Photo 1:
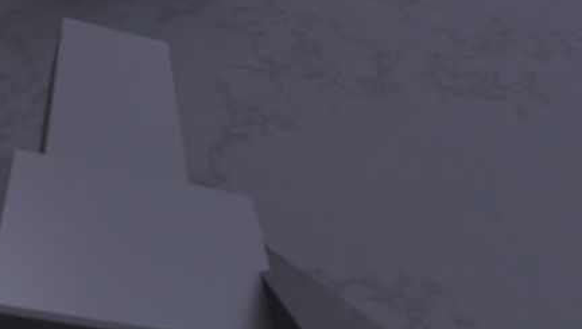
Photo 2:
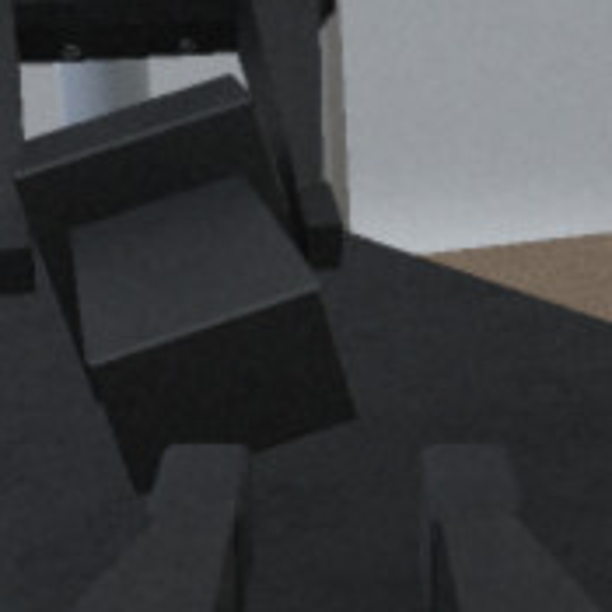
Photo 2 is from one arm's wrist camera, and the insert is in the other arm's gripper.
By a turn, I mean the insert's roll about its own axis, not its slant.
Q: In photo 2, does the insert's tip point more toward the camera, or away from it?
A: toward
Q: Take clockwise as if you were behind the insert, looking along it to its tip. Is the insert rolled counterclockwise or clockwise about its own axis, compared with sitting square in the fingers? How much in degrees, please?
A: 15° clockwise
